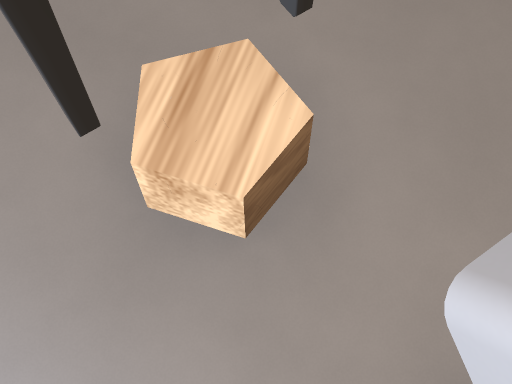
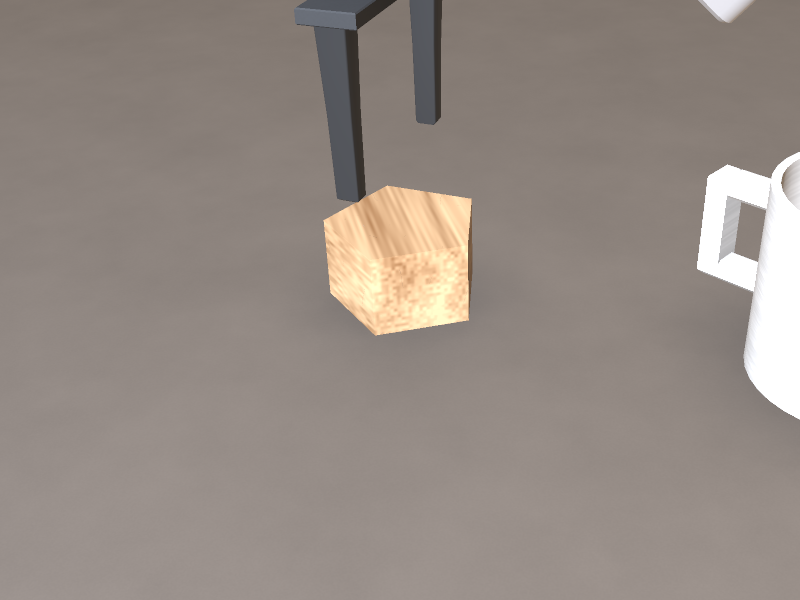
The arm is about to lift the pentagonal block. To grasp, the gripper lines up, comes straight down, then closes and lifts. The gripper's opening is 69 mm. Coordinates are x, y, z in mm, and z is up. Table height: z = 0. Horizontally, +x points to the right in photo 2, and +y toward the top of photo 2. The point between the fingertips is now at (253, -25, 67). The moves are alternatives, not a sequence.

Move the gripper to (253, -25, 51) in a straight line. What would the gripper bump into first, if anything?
Nothing

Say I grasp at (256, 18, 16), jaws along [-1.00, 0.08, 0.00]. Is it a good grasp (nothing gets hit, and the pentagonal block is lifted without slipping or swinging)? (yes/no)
no

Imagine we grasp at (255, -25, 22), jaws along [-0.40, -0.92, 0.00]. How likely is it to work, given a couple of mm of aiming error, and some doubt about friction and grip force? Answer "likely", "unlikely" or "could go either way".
likely

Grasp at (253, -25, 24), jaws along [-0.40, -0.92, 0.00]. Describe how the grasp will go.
It's held firmly, and lifts cleanly.

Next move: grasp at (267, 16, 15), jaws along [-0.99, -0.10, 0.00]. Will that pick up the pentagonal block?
No

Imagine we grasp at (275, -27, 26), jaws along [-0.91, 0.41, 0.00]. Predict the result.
A finger hits the pentagonal block on the way in.

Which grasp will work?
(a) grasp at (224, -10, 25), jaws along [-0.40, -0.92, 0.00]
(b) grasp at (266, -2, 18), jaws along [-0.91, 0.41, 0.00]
(b)

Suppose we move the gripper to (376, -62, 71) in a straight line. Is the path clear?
Yes

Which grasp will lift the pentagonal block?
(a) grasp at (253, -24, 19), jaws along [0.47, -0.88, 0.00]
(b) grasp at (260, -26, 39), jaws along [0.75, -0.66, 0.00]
(a)

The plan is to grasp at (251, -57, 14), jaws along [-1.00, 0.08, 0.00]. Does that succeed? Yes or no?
No
